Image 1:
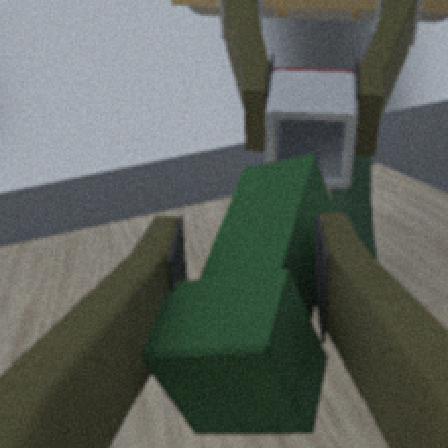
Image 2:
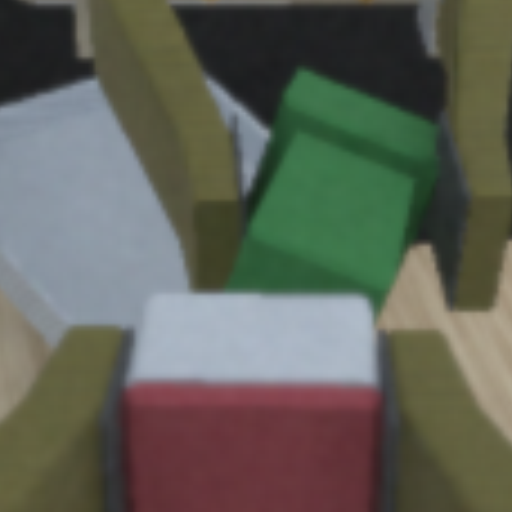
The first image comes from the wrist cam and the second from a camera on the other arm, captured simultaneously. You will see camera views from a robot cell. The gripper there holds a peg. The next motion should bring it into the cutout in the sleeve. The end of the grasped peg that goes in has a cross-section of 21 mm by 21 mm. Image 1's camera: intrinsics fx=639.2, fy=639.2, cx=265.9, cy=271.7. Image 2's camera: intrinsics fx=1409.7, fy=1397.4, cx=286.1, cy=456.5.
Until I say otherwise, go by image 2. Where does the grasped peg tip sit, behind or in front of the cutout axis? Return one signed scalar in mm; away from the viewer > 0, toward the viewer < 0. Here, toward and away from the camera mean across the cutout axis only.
-1.6
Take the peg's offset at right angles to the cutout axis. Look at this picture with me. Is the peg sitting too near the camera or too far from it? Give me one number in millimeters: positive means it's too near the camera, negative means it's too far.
+1.6 mm
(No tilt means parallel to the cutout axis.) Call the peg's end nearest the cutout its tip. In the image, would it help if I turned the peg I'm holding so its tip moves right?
Yes
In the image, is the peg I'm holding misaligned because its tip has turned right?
No
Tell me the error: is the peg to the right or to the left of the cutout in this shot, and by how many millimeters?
To the right, 4.3 millimeters
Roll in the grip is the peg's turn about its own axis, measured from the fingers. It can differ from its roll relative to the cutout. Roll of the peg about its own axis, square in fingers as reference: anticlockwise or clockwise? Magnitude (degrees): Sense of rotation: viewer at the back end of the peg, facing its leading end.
Anticlockwise, 20°
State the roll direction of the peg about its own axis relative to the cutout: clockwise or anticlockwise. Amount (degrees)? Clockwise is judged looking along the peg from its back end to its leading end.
Anticlockwise, 20°
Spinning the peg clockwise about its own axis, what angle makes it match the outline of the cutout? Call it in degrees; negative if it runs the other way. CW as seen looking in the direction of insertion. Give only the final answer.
+20
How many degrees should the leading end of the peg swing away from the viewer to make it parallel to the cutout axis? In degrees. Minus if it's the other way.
-1
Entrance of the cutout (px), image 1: x=309, y=151
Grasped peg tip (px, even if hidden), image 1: x=291, y=188
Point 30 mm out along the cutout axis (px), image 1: x=305, y=213
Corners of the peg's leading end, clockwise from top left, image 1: x=250, y=166, x=312, y=155, x=332, y=209, x=272, y=218
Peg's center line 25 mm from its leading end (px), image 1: x=273, y=245
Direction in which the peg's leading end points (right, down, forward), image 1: [0.22, -0.69, 0.69]
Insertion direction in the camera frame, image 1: [0.09, -0.71, 0.70]
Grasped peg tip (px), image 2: x=293, y=323
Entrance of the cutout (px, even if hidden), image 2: x=257, y=397
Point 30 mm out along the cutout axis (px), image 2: x=262, y=309
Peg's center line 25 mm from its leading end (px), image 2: x=315, y=262
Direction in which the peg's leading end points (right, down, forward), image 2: [-0.14, 0.46, -0.87]
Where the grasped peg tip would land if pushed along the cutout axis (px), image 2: x=293, y=386
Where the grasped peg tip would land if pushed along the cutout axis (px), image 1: x=295, y=146
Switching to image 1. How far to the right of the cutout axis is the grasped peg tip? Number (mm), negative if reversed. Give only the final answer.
-4.4
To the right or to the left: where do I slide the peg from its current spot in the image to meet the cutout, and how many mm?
To the right, 4.4 mm
